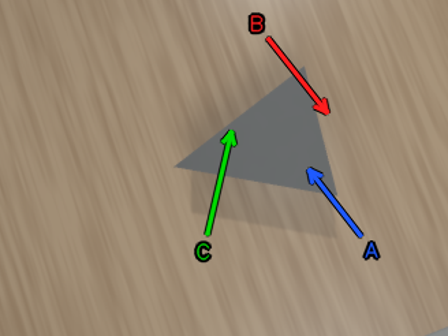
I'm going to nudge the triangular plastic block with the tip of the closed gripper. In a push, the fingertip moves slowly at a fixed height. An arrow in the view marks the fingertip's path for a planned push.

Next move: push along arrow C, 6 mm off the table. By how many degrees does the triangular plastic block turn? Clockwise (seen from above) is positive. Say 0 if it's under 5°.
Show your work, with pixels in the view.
The push goes from (207, 234) to (231, 132).
In the view, it goes mostly up.
The center of mass is at (273, 144).
The push's line passes left of the center of mass.
Pushing up, left of the center of mass, turns it clockwise.
Answer: 49
